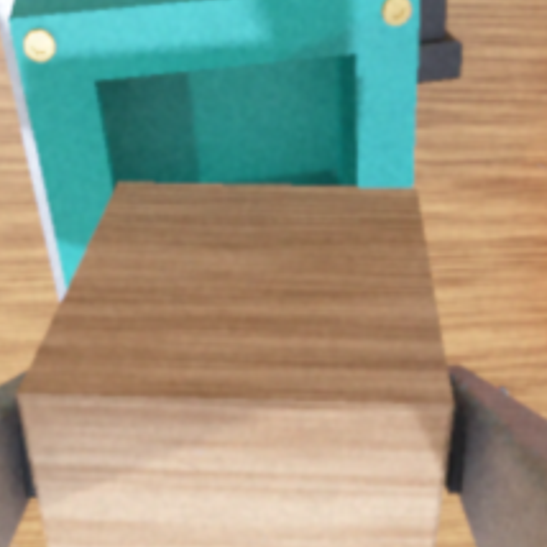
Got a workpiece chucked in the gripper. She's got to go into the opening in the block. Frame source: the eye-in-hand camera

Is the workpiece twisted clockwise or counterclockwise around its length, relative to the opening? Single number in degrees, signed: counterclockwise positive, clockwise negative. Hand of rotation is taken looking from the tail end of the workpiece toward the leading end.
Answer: -3
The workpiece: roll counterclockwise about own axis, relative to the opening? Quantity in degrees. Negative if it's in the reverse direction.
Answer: -3
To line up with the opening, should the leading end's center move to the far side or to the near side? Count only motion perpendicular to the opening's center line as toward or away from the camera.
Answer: Near side
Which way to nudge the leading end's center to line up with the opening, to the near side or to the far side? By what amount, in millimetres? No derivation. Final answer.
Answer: 8.9 mm to the near side
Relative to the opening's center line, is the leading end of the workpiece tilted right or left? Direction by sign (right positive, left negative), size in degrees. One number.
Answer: 11
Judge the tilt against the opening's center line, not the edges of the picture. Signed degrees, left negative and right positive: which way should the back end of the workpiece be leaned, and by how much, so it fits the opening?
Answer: +11°
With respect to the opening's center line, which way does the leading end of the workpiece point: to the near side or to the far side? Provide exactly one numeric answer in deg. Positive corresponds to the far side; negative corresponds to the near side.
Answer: 4
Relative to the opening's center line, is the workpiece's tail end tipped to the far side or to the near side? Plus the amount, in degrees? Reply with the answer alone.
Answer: 4 degrees to the near side
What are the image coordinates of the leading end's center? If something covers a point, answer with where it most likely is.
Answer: (268, 275)
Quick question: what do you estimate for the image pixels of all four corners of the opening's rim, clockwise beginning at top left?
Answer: (94, 80), (356, 53), (357, 219), (122, 248)
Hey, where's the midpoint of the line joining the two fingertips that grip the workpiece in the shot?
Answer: (247, 399)
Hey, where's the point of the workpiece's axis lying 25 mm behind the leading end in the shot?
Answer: (260, 338)
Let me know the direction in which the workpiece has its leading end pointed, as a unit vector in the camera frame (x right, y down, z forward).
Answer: [0.04, -0.58, 0.81]
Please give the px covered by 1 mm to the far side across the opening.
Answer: 4.1
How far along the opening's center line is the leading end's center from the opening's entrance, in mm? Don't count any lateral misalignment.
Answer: 43.2 mm
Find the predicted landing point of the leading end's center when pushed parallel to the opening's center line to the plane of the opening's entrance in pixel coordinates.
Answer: (240, 190)
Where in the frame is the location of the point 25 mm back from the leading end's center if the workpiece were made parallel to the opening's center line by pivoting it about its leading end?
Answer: (288, 340)
